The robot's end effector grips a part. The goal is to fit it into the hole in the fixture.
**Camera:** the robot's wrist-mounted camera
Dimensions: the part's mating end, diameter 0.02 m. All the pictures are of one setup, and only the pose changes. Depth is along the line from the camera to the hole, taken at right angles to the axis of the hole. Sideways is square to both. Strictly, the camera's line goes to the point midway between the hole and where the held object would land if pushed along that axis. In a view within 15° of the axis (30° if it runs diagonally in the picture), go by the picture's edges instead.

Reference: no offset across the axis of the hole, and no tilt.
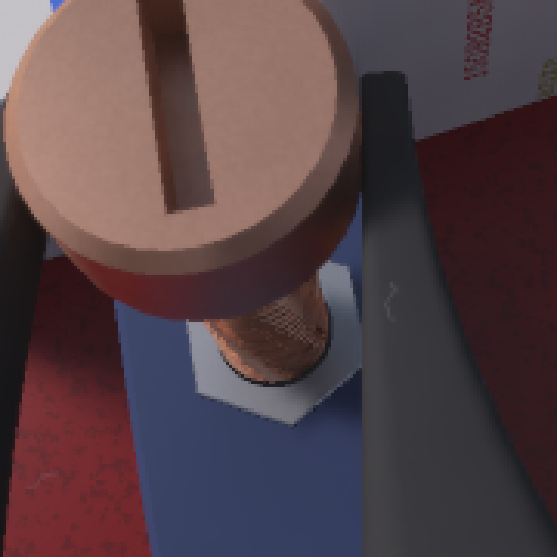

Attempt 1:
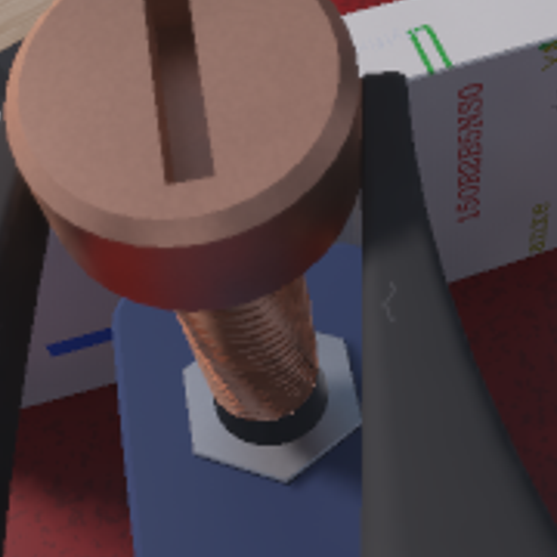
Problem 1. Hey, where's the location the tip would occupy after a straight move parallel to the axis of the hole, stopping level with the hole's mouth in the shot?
(269, 395)

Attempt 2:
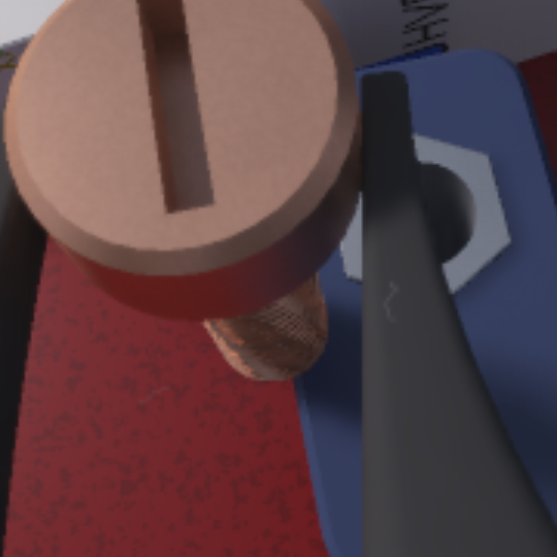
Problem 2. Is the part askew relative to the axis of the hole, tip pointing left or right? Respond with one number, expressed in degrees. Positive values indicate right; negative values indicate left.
0.0
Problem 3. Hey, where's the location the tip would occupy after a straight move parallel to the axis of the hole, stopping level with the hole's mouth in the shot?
(274, 331)

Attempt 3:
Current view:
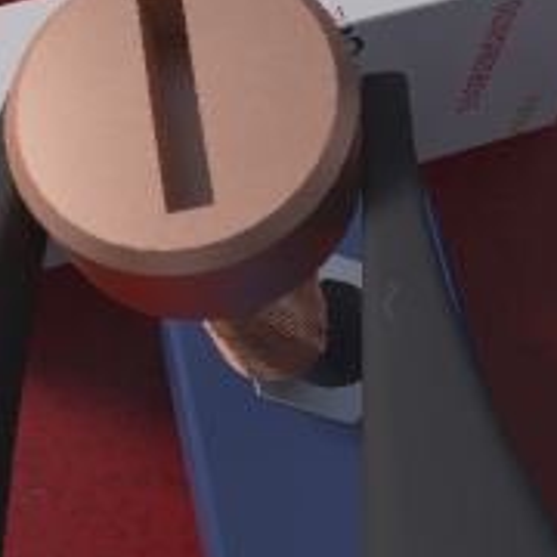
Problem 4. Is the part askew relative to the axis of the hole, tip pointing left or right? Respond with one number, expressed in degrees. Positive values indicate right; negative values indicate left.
8.8
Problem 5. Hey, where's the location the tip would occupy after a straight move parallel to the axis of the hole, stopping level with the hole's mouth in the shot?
(272, 338)

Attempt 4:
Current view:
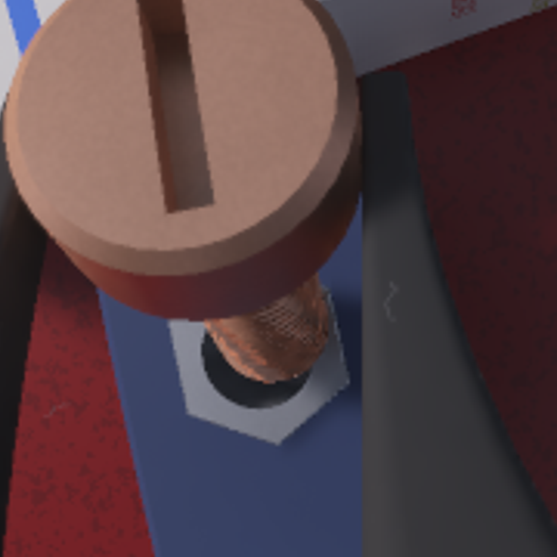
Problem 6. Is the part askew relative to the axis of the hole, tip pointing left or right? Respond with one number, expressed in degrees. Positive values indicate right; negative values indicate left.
-1.5
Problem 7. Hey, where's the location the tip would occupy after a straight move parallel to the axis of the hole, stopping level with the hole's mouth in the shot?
(279, 327)

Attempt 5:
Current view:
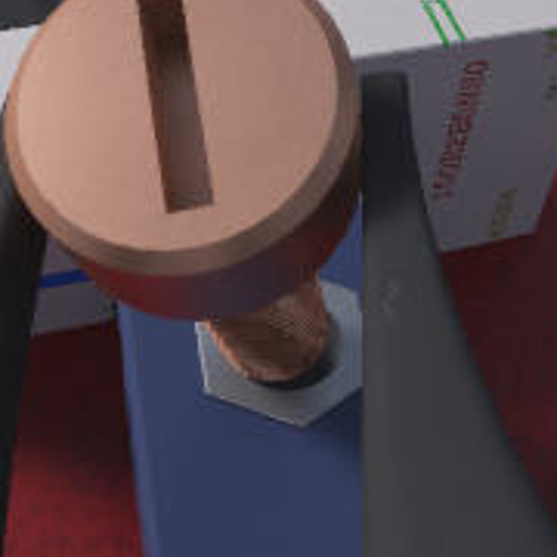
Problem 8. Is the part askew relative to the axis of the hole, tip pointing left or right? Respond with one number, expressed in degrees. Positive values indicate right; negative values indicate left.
8.1
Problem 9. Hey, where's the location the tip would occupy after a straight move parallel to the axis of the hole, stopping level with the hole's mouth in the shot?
(272, 338)

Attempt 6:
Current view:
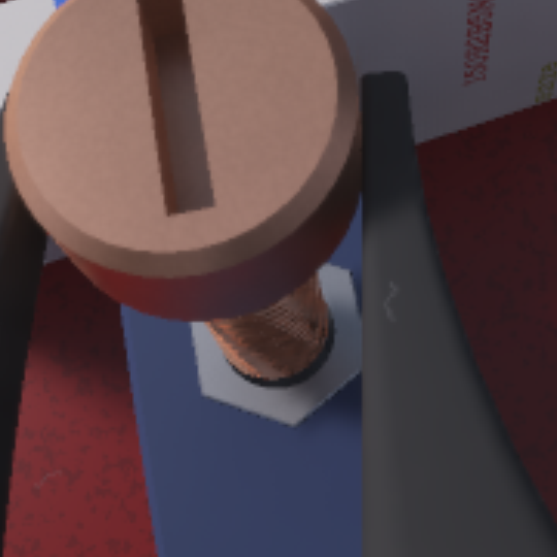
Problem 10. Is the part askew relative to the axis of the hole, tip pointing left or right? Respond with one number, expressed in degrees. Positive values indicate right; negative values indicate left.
0.0
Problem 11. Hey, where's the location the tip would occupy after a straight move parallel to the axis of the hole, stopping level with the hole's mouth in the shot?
(276, 332)

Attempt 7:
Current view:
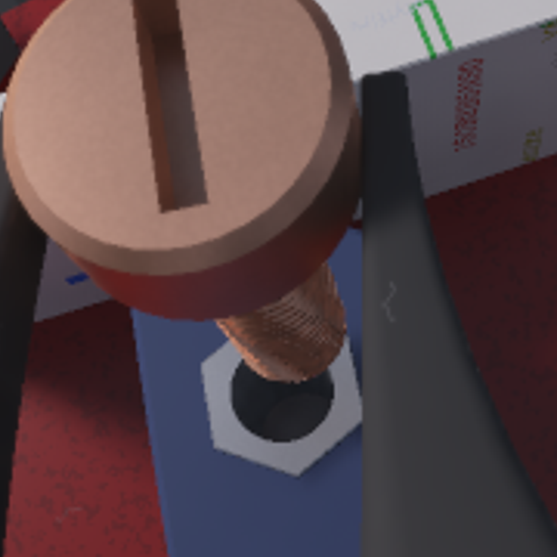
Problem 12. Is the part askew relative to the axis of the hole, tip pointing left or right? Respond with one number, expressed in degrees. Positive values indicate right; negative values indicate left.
2.3
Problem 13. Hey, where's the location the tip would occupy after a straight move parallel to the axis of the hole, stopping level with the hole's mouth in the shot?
(306, 368)
